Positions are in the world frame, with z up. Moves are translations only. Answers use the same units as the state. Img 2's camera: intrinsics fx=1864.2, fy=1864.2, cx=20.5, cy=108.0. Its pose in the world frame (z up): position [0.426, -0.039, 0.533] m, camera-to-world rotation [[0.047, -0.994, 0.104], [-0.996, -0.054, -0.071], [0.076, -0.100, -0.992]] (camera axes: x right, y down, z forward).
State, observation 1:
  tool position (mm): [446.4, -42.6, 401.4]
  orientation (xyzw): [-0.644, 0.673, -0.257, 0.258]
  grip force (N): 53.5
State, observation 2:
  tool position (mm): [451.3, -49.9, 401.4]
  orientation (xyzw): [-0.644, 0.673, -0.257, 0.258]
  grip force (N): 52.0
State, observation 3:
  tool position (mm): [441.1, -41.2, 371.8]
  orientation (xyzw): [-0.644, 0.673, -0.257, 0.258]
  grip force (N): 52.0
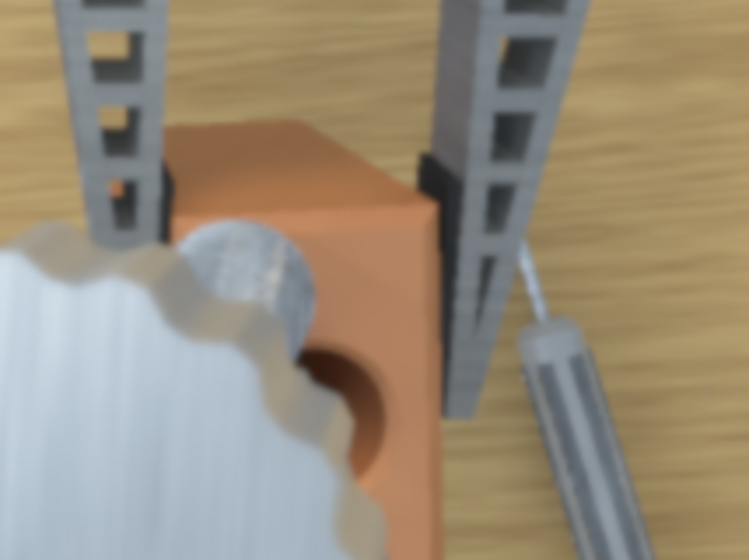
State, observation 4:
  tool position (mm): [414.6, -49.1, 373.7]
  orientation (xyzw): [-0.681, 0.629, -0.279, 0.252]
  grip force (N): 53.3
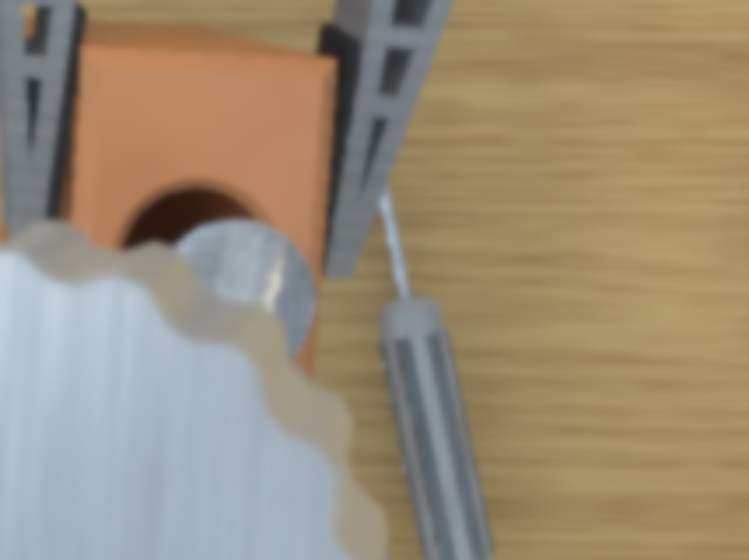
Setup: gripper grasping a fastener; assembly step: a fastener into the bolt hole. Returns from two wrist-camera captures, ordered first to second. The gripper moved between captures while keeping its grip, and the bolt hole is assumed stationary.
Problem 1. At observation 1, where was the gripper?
[446.4, -42.6, 401.4]
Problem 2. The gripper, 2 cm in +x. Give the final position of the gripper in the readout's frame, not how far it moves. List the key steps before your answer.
Now at [414.6, -49.1, 373.7]
Move by [20.0, 0.0, 0.0]
x: 414.6 + 20.0 = 434.6
y: -49.1 + 0.0 = -49.1
z: 373.7 + 0.0 = 373.7
Answer: [434.6, -49.1, 373.7]
